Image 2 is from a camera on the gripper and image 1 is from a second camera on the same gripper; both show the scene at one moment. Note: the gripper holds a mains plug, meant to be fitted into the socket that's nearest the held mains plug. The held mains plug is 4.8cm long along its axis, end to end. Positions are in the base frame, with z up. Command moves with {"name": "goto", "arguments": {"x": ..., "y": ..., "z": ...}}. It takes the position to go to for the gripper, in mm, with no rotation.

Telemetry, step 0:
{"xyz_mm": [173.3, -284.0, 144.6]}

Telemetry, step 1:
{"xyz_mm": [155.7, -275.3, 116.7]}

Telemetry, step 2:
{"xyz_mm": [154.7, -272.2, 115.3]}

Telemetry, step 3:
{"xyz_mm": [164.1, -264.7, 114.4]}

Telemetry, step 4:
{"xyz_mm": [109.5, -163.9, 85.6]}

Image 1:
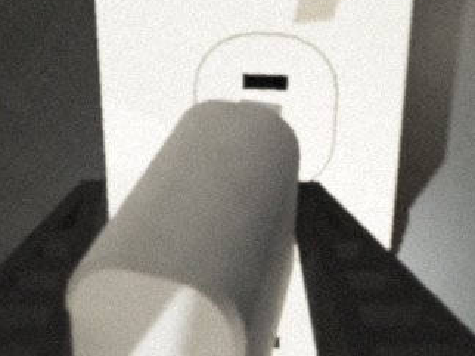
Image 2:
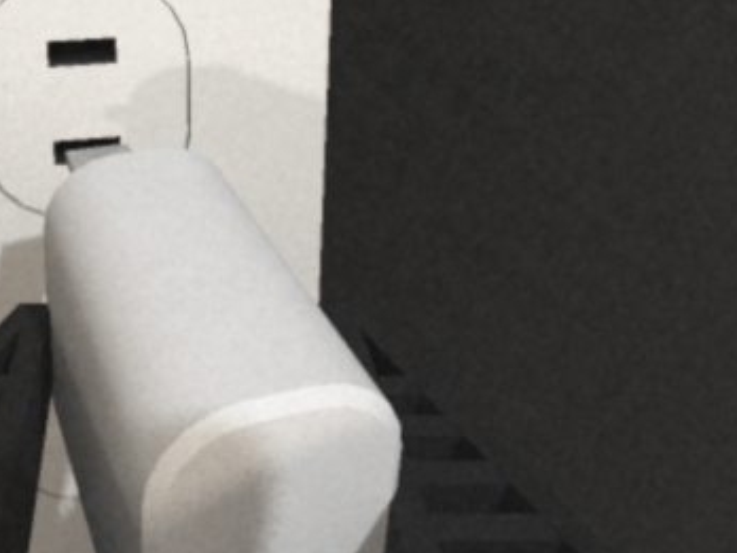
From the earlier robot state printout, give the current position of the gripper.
[109.5, -163.9, 85.6]
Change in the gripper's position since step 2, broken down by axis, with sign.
[-45.2, 108.3, -29.7]
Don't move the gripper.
{"name": "goto", "arguments": {"x": 109.5, "y": -163.9, "z": 85.6}}
